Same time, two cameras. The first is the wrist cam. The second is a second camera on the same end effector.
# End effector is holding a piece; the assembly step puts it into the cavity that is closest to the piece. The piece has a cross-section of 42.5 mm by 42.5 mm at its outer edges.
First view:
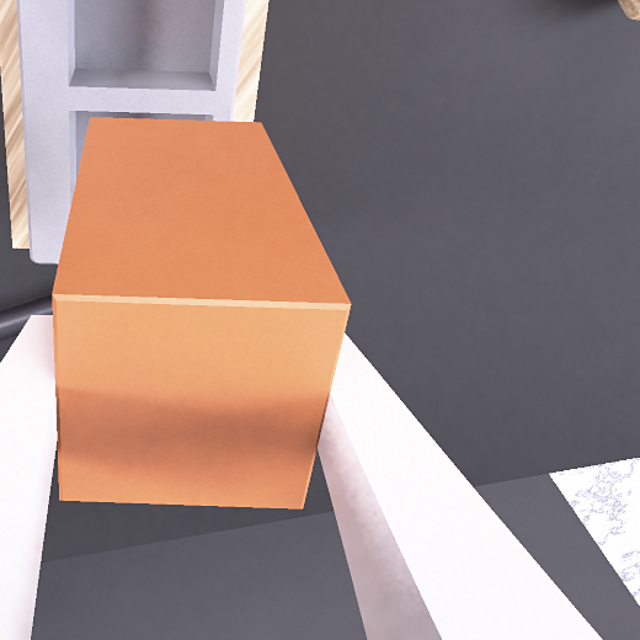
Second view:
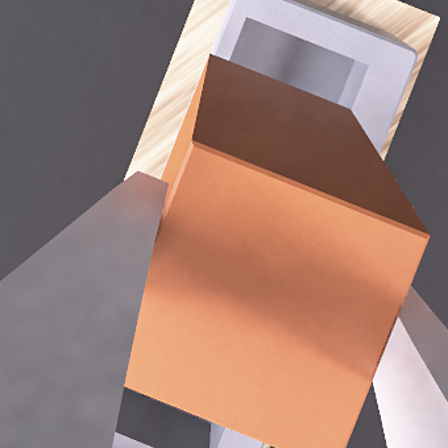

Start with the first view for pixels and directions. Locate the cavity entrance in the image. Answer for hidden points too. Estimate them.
[138, 180]
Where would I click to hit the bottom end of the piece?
[170, 197]
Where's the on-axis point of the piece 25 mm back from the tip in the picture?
[174, 241]
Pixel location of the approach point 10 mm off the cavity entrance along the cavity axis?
[138, 192]
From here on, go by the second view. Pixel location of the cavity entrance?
[283, 102]
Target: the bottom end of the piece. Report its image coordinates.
[252, 150]
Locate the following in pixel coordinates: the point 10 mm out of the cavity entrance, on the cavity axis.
[285, 109]
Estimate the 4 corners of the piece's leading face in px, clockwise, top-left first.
[211, 55], [347, 109], [293, 245], [158, 190]
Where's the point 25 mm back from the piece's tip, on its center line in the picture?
[254, 181]
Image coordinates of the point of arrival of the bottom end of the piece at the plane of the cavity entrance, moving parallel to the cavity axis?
[250, 118]
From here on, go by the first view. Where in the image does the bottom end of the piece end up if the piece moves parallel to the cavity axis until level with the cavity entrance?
[166, 153]
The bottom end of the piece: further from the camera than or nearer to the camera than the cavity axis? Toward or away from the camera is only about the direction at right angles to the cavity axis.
Nearer
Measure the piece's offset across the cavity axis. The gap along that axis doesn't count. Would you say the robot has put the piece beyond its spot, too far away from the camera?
No
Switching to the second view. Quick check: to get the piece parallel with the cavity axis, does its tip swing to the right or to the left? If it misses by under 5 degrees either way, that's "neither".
neither
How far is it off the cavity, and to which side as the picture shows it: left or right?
11.0 mm to the left
